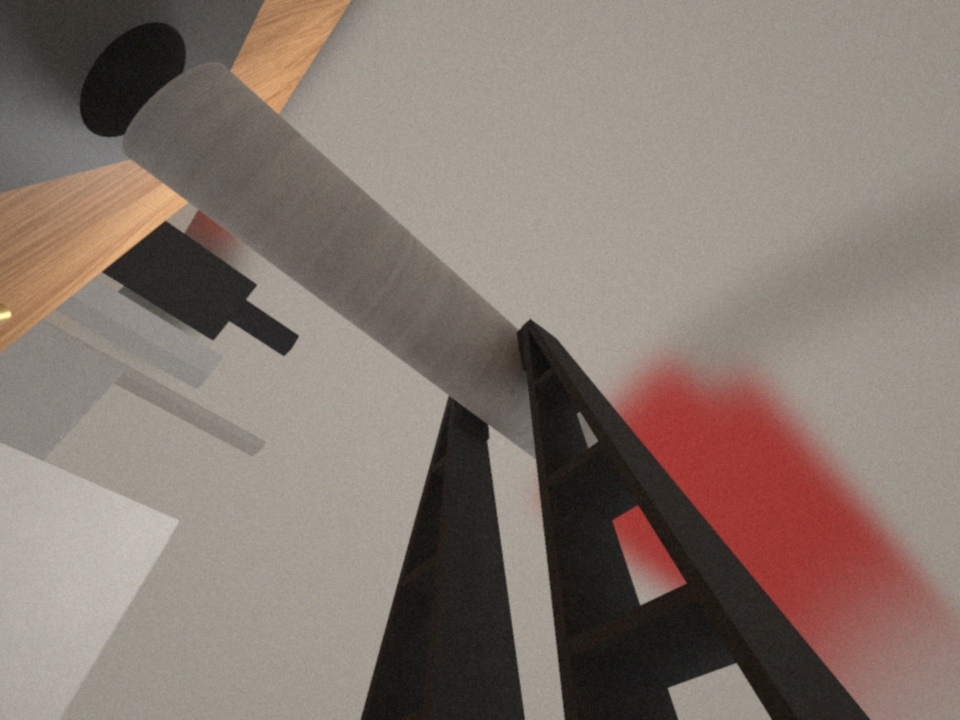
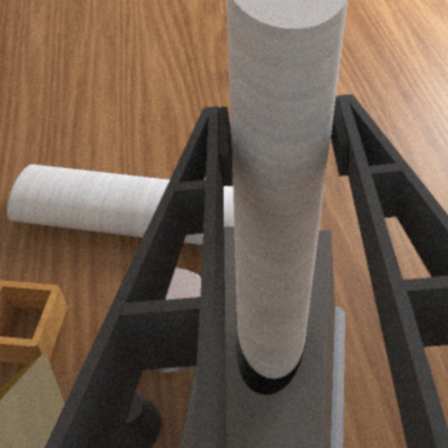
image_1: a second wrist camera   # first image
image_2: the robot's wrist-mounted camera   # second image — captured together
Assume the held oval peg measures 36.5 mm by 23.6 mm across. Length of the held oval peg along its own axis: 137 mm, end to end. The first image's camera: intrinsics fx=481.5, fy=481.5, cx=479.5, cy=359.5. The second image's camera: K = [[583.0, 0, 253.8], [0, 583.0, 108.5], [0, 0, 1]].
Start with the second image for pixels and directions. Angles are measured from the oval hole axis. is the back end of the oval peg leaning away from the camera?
no
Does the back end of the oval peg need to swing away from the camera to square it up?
Yes
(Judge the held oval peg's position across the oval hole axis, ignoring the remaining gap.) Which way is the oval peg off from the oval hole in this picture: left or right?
right
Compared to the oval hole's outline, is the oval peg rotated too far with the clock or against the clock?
against
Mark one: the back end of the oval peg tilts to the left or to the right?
right
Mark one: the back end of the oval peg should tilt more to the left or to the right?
left
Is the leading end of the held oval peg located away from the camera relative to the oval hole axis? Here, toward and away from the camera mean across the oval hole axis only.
yes
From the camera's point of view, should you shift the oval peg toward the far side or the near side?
The near side
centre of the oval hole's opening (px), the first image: (139, 82)
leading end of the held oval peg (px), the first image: (179, 109)
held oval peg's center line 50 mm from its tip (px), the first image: (373, 268)
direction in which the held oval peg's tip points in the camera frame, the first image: [-0.70, -0.57, -0.42]
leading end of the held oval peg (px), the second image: (271, 325)
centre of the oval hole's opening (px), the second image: (270, 341)
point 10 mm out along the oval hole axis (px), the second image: (267, 327)
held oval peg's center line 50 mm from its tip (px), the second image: (274, 240)
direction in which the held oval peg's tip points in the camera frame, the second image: [0.00, 0.74, 0.67]
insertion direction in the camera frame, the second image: [0.11, 0.75, 0.65]
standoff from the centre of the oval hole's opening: 0.0069 m
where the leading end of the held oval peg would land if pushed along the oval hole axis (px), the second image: (273, 335)
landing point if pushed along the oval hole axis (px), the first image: (144, 85)
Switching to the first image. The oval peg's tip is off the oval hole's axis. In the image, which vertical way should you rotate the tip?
Down
